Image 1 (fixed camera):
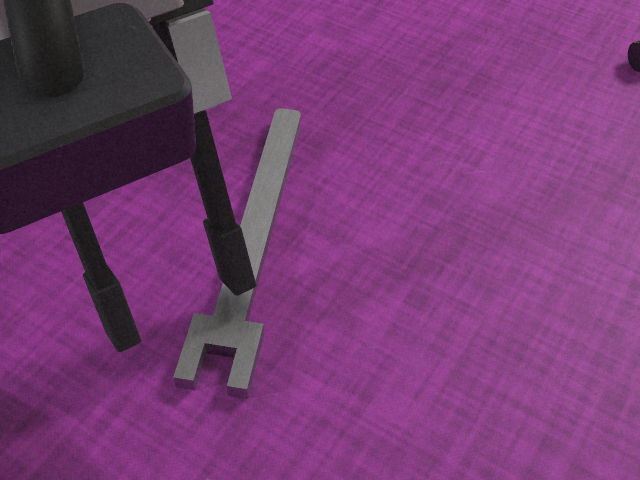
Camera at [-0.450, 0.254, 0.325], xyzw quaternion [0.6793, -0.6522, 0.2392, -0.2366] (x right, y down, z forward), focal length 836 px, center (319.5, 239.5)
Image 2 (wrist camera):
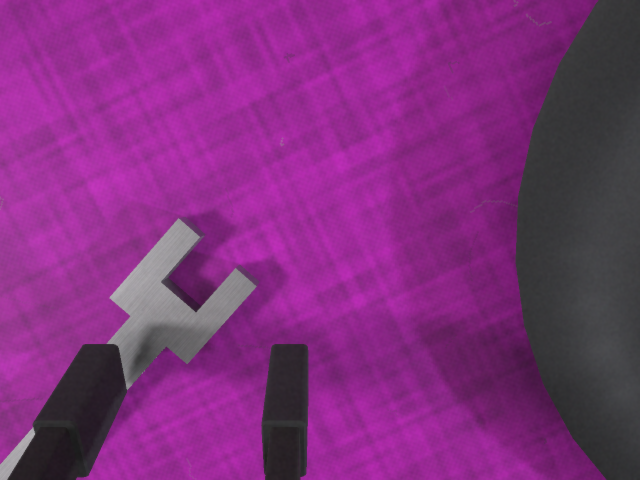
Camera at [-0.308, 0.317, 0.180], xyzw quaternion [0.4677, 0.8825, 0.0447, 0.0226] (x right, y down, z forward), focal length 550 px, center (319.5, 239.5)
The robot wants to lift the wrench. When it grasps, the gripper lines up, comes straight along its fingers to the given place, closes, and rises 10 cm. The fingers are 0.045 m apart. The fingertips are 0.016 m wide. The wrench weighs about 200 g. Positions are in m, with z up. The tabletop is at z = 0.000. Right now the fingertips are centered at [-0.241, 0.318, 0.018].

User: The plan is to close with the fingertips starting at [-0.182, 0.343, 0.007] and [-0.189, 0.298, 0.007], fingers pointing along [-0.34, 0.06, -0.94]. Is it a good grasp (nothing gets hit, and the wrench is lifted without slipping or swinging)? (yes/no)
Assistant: no
